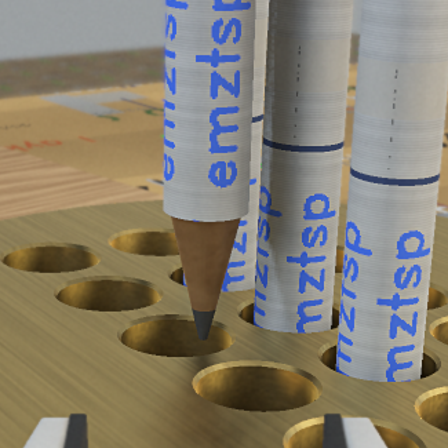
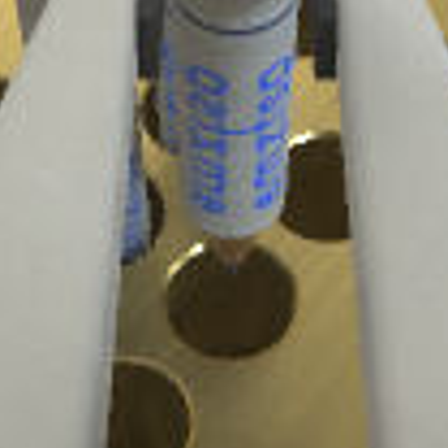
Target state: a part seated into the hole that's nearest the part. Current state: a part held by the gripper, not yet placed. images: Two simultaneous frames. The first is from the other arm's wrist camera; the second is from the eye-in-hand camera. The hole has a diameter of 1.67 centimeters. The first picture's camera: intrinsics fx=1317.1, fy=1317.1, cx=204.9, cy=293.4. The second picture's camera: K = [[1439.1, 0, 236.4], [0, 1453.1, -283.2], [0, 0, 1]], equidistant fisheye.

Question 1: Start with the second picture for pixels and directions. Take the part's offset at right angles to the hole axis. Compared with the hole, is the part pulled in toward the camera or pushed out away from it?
Pushed out
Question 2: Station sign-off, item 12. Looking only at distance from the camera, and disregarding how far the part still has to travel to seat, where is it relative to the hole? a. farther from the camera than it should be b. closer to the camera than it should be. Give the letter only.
a
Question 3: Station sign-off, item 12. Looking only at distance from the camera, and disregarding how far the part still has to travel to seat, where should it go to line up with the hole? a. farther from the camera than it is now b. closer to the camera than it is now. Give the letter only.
b
